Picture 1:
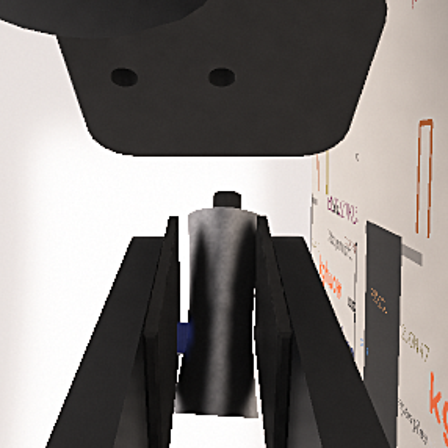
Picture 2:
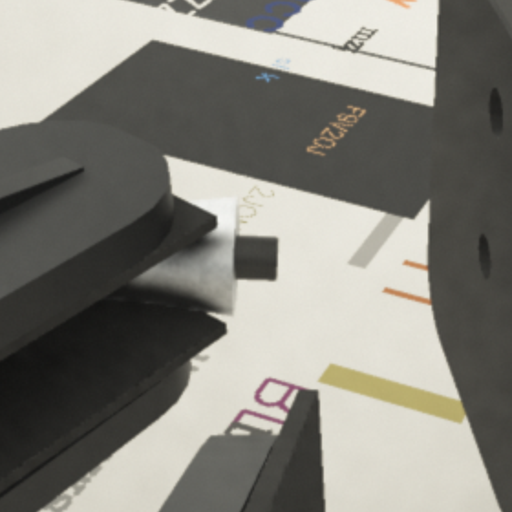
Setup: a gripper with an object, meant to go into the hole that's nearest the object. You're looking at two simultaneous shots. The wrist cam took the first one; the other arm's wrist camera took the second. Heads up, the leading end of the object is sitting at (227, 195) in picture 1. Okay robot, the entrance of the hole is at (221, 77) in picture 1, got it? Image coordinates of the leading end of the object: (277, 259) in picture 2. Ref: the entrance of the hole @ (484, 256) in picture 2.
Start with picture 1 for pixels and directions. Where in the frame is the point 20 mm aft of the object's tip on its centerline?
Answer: (220, 308)

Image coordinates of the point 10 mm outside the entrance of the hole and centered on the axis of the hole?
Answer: (221, 119)

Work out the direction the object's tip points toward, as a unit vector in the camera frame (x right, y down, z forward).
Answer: [0.06, -0.93, 0.35]

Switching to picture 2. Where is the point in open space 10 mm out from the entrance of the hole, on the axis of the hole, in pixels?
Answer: (399, 264)

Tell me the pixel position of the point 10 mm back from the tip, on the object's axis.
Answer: (187, 254)

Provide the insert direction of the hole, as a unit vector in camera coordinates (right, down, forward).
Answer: [0.96, -0.11, 0.26]

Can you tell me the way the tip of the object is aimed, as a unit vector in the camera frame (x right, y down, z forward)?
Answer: [0.98, 0.04, 0.18]

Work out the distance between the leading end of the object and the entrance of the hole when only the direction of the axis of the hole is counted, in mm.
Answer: 23

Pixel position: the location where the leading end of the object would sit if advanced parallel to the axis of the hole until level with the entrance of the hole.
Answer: (473, 240)

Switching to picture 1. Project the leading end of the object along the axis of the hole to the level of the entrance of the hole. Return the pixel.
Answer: (226, 93)

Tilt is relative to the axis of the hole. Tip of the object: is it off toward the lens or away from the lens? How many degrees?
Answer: Toward the lens, 9°

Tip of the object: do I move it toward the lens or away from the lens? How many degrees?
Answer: Away from the lens, 9°

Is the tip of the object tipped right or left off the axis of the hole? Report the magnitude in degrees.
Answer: 4 deg right

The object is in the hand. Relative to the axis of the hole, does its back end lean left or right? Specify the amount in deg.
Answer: 4 deg left

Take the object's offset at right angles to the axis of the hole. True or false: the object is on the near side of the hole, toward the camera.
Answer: False

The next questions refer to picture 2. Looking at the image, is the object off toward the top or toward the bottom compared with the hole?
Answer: It's off toward the top of the image.

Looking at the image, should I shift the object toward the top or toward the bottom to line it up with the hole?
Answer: Shift it toward the bottom of the image.
